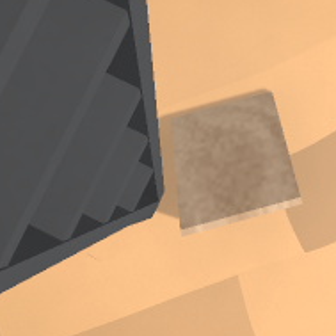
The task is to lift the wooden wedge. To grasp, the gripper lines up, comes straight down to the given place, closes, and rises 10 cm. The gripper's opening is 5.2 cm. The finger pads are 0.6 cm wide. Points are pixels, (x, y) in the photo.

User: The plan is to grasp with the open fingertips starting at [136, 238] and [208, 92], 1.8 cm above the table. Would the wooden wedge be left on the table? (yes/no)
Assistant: yes
